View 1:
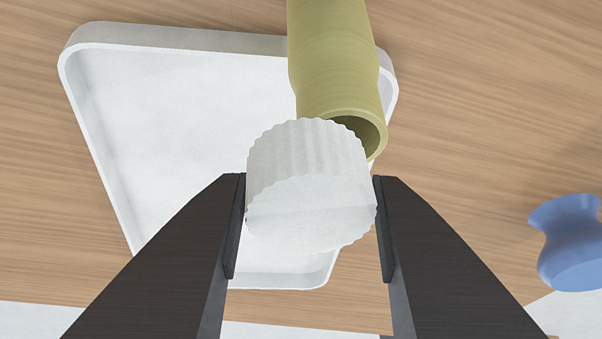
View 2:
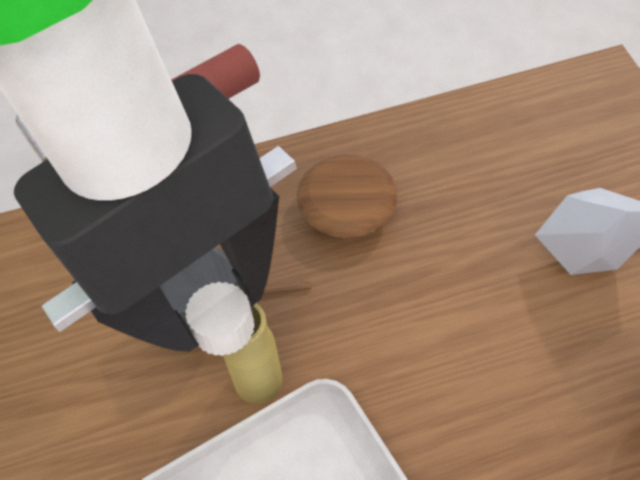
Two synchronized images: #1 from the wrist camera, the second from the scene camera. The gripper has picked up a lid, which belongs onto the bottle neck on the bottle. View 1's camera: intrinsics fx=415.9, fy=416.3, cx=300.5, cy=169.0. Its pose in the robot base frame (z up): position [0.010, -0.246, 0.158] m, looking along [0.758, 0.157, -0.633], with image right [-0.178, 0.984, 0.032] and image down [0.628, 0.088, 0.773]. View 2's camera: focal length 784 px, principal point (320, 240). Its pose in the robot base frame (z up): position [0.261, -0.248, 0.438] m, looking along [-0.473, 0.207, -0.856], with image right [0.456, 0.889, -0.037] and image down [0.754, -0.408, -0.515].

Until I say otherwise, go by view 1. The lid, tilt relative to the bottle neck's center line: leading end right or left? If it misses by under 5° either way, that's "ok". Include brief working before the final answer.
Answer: Leading end at (306, 163)
10 mm back along its center line: (309, 192)
If it were straight, that would be at (307, 194)
The difference has a component of 1.6 px right
At about 4.13 px/mm, that's 1.6 / 4.13 = 0.4 mm
Its back end leans asin(0.4 / 10) = 2° that way, so its leading end points left
Final answer: ok
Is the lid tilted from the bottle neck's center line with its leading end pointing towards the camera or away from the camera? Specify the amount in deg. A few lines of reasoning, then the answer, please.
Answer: If it were straight, the lid would be seen about 50° from end-on
It's seen about 46° from end-on
Its back end leans 50 - 46 = 4° towards the camera, so its leading end points away from the camera
Final answer: Away, 4°
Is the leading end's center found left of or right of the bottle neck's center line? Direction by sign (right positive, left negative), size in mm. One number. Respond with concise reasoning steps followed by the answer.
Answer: Leading end at (306, 163), bottle neck at (342, 142)
Gap along the axis ≈ 6.4 mm
Pushed straight on, it lands at (305, 144)
Its miss has a component of 37.6 px left
Scale that way ≈ 3.75 px/mm
Offset = 37.6 / 3.75 = 10.0 mm
Final answer: -10.0
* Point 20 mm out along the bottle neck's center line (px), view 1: (350, 204)
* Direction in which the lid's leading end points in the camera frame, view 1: [-0.06, -0.72, 0.69]
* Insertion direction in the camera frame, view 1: [-0.03, -0.77, 0.63]
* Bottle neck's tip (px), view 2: (241, 321)
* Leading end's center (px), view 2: (223, 327)
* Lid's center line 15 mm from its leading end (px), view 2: (218, 312)
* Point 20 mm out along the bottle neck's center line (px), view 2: (236, 303)
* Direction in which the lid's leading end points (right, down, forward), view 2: [0.06, 0.58, 0.81]
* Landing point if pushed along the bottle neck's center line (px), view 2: (225, 333)
